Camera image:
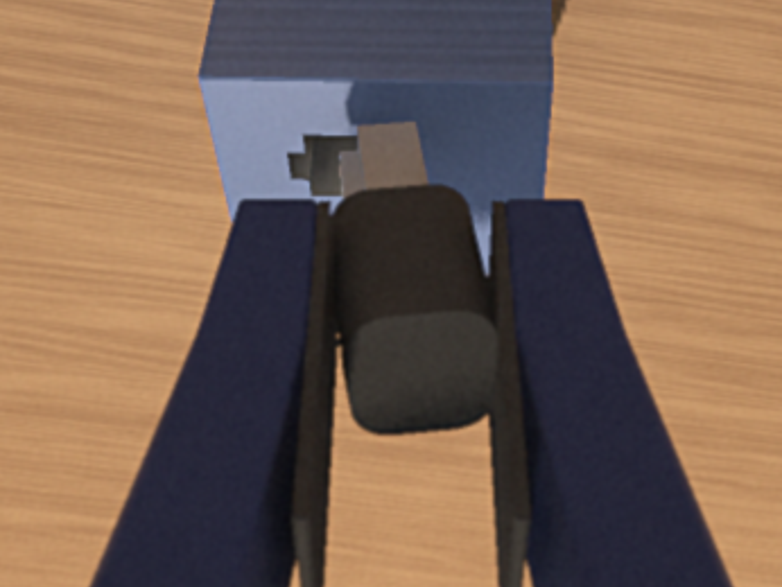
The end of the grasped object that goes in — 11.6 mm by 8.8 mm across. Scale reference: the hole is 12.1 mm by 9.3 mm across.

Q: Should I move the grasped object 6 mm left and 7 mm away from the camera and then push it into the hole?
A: No. Swing the grasped object's tail end 7° left and 18° away from the camera, pivoting on its tip. Then make that move, and slide it straight in.
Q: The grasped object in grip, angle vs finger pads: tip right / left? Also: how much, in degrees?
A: left, 6°
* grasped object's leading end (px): (387, 165)
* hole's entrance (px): (335, 166)
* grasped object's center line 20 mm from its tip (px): (405, 273)
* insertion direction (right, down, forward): [0.05, -0.76, 0.65]
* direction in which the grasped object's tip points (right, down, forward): [-0.11, -0.53, 0.84]
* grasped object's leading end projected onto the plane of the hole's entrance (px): (389, 135)
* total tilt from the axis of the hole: 20°
